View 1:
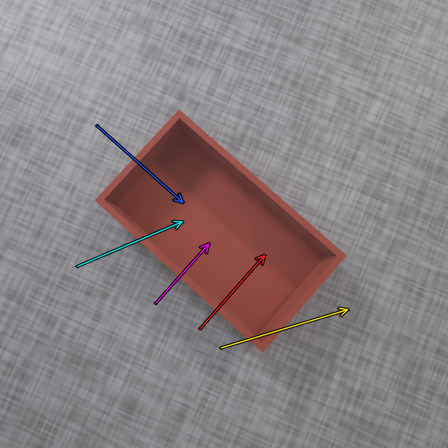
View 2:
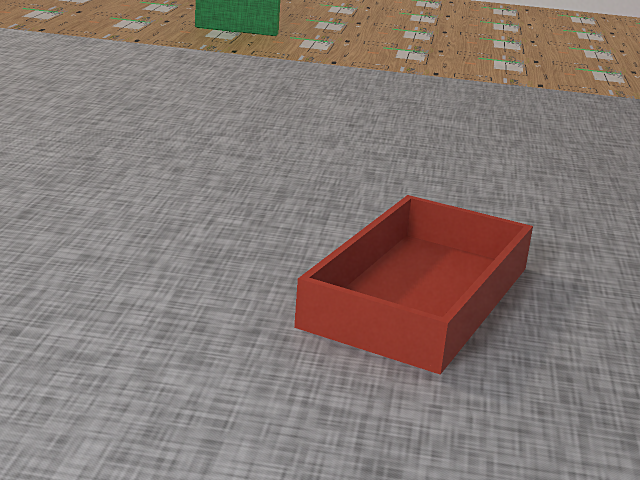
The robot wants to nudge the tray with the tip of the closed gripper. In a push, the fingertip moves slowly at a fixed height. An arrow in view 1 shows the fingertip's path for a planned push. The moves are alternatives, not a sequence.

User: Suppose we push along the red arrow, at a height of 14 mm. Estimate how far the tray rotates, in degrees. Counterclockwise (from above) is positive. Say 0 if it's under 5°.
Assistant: 29

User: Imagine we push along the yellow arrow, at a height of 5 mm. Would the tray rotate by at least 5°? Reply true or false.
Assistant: true
